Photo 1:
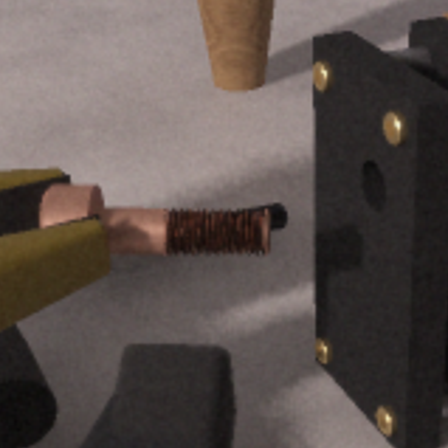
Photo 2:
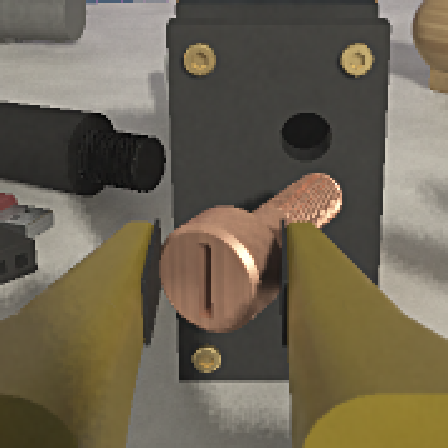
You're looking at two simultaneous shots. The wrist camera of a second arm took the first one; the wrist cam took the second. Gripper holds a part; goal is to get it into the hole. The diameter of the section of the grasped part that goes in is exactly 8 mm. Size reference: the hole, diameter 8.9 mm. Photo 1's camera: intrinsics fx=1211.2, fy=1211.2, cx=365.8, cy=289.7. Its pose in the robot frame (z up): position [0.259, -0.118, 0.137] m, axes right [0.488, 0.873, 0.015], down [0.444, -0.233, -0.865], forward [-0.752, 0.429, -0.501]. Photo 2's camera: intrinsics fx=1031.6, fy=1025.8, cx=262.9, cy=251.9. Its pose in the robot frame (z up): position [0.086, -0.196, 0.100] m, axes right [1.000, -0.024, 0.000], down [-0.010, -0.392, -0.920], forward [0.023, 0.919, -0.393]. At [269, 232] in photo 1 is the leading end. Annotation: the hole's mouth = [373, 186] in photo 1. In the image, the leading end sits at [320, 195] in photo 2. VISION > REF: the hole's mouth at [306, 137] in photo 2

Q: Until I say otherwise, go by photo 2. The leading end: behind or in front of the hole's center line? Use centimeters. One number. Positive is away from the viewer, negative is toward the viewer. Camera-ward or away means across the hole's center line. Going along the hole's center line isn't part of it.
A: +0.37
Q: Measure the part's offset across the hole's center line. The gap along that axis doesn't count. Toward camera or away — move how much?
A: 3.7 mm toward the camera.
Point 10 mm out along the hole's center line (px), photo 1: [320, 197]
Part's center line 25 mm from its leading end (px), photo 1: [115, 231]
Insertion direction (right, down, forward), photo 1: [0.88, -0.22, 0.41]
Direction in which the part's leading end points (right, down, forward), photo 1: [1.00, 0.01, 0.01]
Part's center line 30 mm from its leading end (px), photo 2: [226, 265]
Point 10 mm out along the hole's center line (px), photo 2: [308, 154]
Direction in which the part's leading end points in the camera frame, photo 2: [0.46, -0.35, 0.82]
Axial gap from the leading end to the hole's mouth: 2.00 cm
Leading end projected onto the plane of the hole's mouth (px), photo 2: [314, 156]
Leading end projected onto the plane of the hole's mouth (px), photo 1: [377, 208]
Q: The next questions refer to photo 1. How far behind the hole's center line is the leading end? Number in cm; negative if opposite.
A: +0.04
